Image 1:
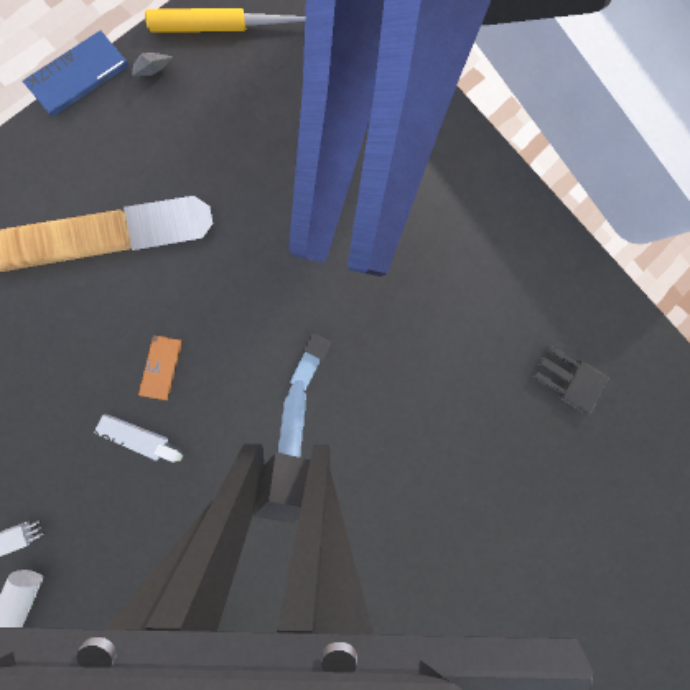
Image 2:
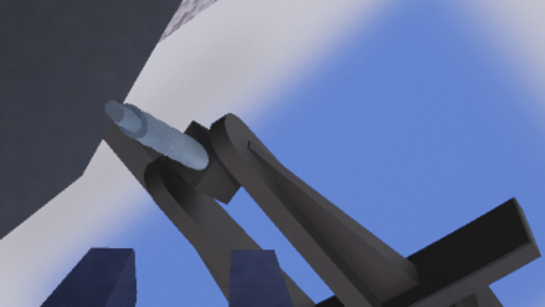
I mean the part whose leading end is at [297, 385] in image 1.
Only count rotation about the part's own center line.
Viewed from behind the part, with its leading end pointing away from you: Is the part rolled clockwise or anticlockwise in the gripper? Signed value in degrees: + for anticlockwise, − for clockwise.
-27
